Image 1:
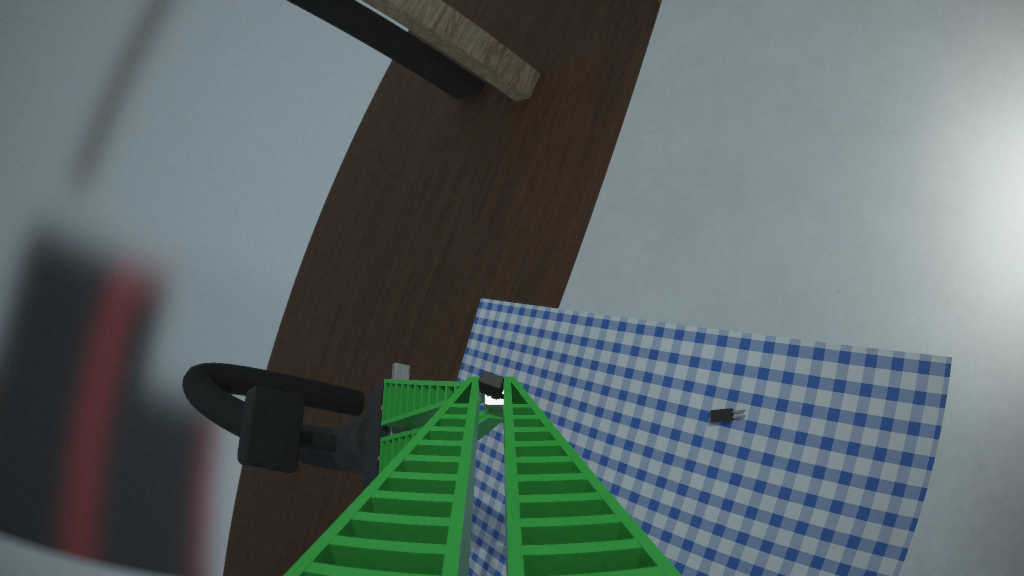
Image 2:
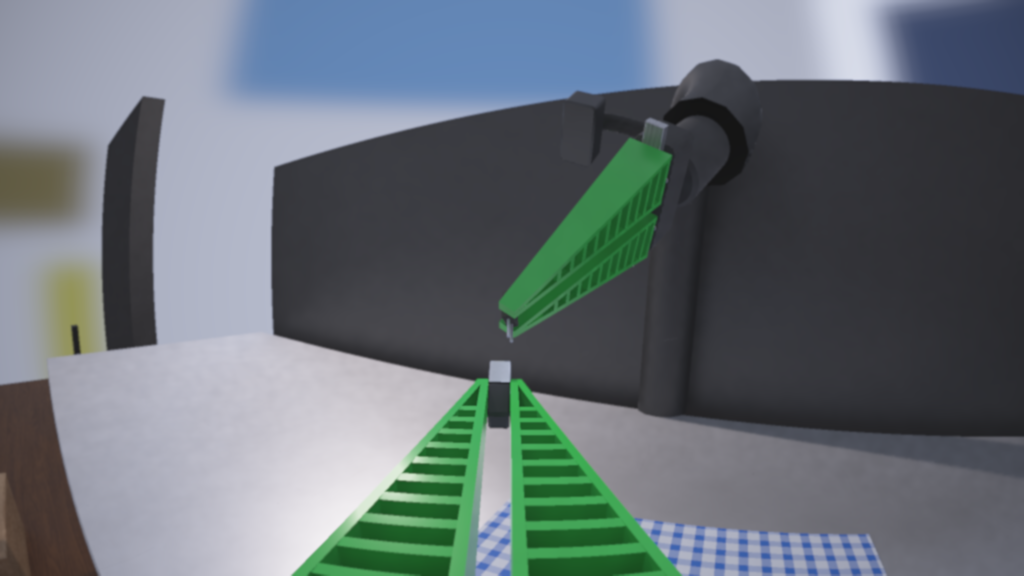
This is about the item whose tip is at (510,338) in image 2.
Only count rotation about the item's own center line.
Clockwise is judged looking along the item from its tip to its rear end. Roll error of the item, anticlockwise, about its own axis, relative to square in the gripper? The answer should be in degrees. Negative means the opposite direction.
20.3
